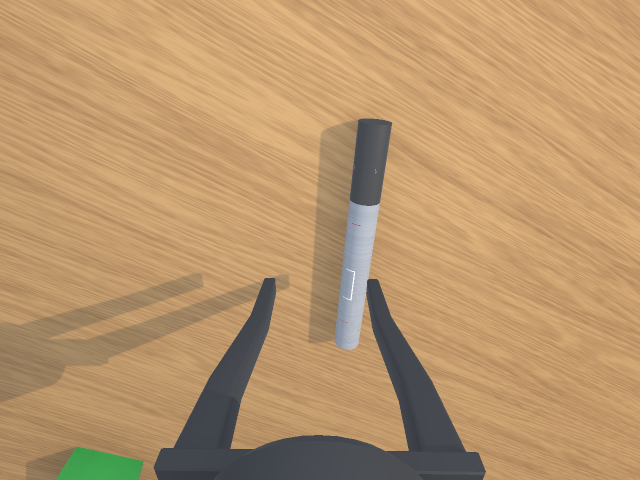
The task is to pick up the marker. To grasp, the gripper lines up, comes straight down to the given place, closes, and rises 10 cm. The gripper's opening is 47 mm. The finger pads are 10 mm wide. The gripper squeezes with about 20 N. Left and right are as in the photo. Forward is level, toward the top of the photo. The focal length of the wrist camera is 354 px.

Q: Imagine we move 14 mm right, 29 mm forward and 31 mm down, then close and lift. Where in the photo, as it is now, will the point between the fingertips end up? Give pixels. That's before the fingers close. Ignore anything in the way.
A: (346, 211)

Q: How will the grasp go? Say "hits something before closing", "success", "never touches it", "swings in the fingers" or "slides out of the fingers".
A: success

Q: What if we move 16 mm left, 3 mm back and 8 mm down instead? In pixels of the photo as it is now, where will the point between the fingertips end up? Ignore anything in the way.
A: (291, 282)

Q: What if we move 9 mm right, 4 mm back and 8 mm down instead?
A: (338, 284)

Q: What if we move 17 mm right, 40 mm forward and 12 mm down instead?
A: (356, 206)
